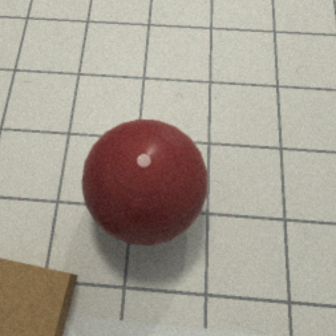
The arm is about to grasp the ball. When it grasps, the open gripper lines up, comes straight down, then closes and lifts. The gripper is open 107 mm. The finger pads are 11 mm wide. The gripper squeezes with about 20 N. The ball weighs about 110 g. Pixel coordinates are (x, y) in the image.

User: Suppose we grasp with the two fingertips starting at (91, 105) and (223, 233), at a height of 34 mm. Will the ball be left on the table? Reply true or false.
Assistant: false
